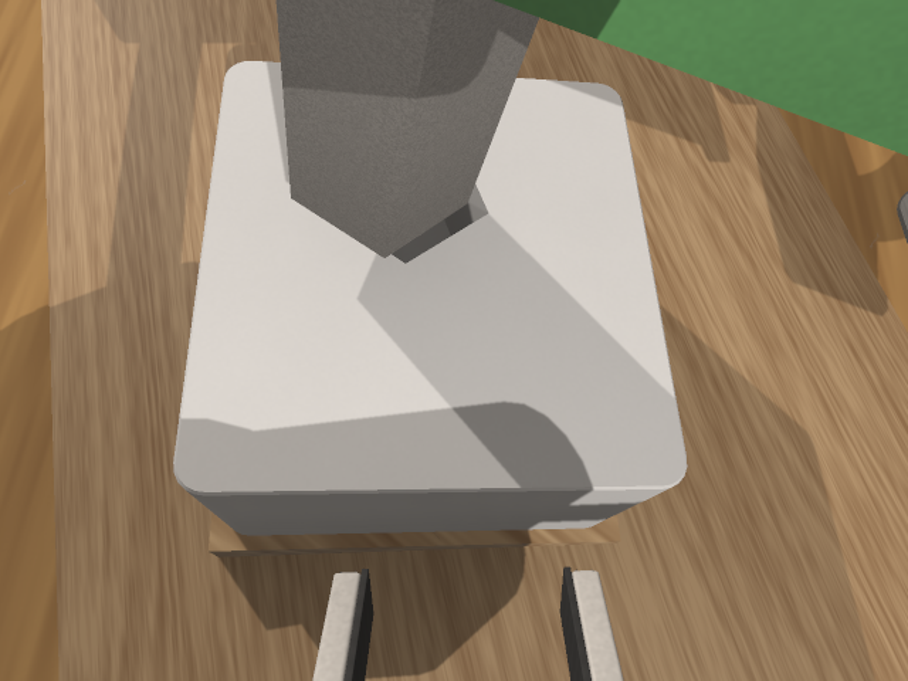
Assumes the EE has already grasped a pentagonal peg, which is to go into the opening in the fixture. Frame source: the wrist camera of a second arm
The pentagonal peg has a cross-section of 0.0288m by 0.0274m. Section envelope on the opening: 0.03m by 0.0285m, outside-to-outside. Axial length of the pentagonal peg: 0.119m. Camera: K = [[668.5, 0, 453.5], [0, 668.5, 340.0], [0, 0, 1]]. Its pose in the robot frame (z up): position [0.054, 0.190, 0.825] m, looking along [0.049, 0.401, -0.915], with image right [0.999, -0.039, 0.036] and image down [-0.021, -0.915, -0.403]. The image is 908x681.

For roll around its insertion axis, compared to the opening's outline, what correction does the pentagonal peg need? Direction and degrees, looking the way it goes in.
Clockwise 3°

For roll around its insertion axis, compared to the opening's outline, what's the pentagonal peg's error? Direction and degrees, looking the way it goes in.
Counterclockwise 3°

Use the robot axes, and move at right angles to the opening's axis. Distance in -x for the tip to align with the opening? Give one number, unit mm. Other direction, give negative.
-4

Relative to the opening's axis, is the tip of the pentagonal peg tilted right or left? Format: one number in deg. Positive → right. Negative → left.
-4

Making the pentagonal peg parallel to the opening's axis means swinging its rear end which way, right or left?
left

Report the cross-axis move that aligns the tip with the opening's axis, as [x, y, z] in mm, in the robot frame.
[4.5, 4.0, -0.4]

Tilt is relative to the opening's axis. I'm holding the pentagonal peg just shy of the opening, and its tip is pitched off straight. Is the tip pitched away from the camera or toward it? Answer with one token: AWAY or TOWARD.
AWAY

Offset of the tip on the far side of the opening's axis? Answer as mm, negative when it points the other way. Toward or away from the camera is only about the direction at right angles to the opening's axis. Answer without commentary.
-4

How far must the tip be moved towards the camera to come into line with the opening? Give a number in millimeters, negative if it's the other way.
-4

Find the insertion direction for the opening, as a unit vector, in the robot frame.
[-0.09, 0.00, -1.00]
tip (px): (380, 176)
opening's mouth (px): (404, 187)
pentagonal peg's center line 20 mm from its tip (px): (392, 93)
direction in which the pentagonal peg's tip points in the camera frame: [-0.19, 0.34, 0.92]

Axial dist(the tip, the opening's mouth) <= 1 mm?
no
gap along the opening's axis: 8 mm
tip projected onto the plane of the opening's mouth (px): (379, 204)
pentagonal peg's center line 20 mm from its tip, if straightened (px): (383, 85)
